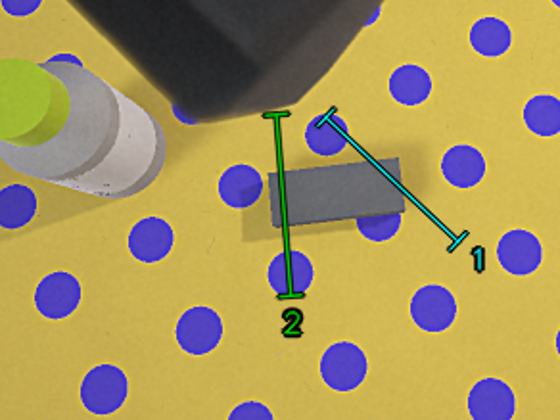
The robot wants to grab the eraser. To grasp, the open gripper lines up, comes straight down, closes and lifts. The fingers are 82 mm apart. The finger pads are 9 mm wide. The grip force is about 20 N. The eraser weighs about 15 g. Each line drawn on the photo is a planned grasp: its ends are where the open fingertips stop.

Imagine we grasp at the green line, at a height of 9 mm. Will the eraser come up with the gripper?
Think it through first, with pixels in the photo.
Open fingertips: (276, 114) and (290, 295)
Way in: clear.
The fingers overlap it by 4 mm from their tips.
Width at the pads: 23 mm
Once gripped, the pads press on it head-on.
Weight: about 15 g
Center of mass: (337, 193), 24 mm horizontally from the middle of where it's gripped
The pads can hold that.
Answer: Yes
